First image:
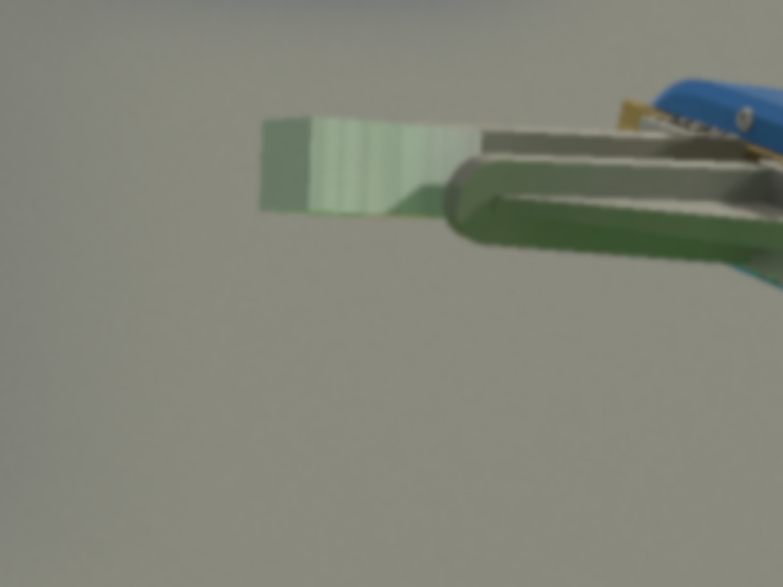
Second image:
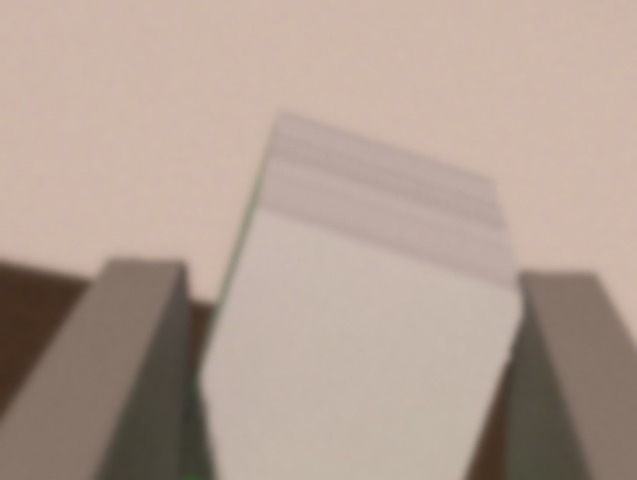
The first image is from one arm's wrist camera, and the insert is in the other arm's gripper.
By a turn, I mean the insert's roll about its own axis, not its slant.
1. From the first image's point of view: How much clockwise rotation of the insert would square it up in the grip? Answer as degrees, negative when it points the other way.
+16

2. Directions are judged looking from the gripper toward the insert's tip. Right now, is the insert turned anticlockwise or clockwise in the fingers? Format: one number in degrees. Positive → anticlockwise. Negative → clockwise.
-16
